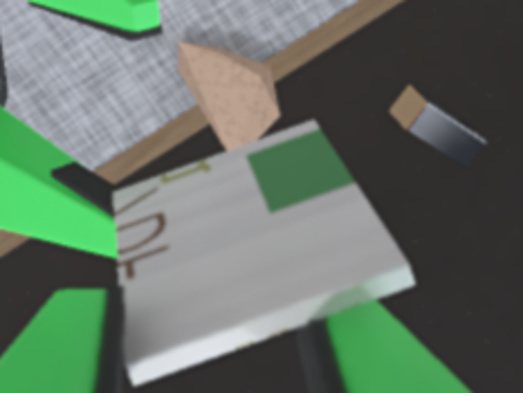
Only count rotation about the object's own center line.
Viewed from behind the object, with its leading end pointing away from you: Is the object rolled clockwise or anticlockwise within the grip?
anticlockwise
